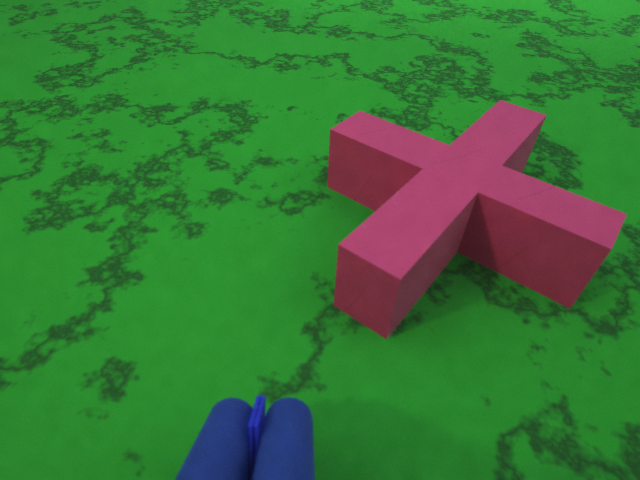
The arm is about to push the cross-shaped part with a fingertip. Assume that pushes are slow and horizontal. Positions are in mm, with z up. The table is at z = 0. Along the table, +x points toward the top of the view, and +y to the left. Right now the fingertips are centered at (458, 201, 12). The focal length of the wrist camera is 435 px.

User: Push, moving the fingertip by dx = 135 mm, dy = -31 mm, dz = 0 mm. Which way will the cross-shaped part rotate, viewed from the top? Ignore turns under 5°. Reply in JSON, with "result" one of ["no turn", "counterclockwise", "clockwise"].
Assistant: {"result": "clockwise"}

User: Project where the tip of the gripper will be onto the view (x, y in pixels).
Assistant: (358, 139)

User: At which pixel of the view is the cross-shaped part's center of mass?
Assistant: (453, 198)

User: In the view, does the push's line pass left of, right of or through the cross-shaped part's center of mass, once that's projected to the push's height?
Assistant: Left of it

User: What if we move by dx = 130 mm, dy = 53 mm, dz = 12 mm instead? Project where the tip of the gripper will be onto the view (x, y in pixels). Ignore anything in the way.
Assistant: (163, 116)
